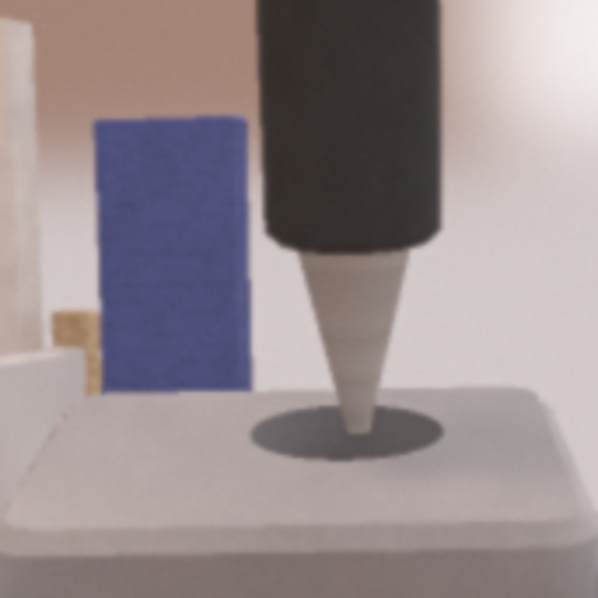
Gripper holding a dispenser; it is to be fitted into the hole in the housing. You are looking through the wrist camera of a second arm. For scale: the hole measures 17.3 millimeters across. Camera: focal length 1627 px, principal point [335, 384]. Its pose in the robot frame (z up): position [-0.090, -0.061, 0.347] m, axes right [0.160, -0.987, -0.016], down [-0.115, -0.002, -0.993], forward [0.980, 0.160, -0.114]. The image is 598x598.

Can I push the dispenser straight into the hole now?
Not yet. Shift the dispenser 6.3 mm away from the viewer. Then guide it straight in.
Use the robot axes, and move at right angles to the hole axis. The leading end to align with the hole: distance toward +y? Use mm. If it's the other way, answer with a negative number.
1.9
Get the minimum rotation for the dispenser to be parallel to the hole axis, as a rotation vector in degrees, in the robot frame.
[0, 1, 0]
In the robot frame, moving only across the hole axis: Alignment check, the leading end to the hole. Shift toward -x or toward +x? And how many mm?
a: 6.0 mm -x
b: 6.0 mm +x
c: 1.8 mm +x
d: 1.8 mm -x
b
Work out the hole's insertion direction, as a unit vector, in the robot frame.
[0.15, 0.02, -0.99]
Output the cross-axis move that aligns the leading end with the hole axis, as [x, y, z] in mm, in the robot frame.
[6.0, 1.9, 0.9]
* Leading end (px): [357, 430]
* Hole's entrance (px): [346, 431]
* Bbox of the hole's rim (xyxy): [249, 404, 443, 460]
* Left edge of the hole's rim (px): [249, 433]
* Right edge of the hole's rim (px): [443, 429]
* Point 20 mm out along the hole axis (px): [341, 208]
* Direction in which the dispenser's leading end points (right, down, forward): [0.03, 0.96, 0.27]
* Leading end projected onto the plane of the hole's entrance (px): [358, 452]
